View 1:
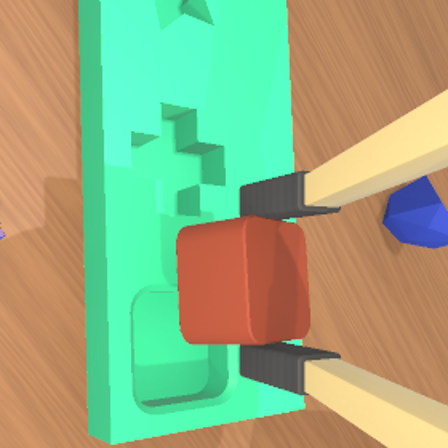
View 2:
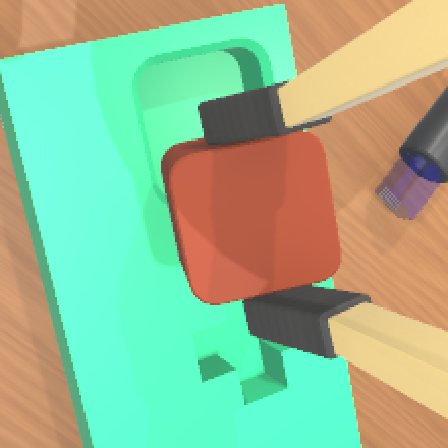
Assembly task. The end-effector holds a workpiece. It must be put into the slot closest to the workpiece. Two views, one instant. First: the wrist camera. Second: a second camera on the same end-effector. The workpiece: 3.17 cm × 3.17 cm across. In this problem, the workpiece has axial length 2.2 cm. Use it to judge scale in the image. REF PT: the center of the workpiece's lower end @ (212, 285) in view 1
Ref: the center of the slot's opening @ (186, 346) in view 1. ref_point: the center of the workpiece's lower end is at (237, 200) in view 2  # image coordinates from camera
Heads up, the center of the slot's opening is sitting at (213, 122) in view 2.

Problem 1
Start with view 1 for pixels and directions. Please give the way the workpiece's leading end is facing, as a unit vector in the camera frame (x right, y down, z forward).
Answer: [-0.77, 0.08, 0.63]
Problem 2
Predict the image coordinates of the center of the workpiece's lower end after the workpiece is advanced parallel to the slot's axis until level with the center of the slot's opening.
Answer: (192, 286)
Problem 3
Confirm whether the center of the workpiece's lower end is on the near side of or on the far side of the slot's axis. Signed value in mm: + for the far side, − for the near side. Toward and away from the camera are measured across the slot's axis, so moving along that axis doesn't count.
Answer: 1.7
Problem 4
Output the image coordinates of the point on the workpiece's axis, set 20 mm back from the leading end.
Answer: (274, 280)
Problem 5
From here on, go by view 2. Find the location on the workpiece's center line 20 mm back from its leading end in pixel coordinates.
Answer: (255, 218)
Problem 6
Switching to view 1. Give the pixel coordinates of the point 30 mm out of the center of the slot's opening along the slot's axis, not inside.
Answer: (253, 352)
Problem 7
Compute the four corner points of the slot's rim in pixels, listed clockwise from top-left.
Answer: (135, 291), (229, 289), (233, 396), (139, 410)
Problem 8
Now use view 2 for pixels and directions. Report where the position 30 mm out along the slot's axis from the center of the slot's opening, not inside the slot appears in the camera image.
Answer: (277, 122)
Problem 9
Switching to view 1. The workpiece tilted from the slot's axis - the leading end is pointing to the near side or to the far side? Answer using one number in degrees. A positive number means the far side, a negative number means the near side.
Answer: -17.3
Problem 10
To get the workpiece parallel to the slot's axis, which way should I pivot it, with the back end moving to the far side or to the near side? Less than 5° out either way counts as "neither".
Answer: Near side
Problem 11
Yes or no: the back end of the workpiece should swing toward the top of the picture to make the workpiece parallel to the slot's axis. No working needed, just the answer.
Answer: No
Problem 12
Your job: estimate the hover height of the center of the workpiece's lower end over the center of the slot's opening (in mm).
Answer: 10.4 mm
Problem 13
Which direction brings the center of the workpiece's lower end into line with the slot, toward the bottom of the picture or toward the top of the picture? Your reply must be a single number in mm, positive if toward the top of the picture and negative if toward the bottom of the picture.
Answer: -17.6
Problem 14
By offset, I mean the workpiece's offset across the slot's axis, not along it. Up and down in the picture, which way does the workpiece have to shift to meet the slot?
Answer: Down
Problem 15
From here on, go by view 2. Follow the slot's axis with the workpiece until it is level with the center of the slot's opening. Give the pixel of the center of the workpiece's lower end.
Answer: (217, 196)
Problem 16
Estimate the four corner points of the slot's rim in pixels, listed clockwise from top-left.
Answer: (135, 68), (259, 41), (283, 172), (164, 206)
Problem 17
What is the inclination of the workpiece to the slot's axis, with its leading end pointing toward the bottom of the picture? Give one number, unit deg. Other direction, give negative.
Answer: -6.6
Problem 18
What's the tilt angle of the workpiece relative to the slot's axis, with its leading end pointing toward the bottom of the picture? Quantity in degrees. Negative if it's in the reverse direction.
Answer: -6.6
